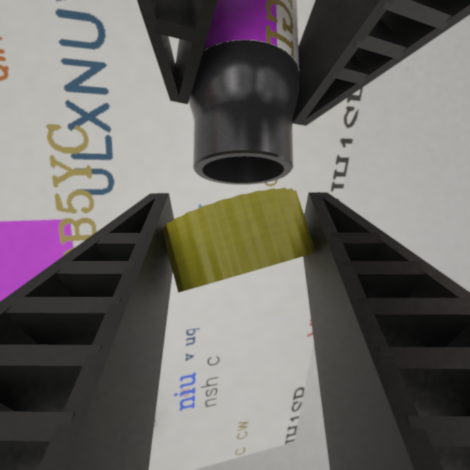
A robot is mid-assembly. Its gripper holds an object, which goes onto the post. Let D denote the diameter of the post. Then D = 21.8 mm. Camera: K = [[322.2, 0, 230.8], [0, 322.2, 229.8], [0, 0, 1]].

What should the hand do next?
Tilt the object's rear end 16° left, pivoting on its leading end. Shift the object 3 mm right and 6 mm farther from the camera. Then slide it straight on.
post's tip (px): [242, 171]
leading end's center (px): [229, 213]
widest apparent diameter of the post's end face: 96 px
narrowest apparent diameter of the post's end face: 32 px
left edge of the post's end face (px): [195, 171]
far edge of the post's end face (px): [242, 184]
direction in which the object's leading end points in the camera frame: [-0.28, -0.95, 0.14]
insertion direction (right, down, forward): [0.00, -0.99, 0.14]
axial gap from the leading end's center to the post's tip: 11 mm
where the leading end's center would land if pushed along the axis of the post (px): [230, 162]
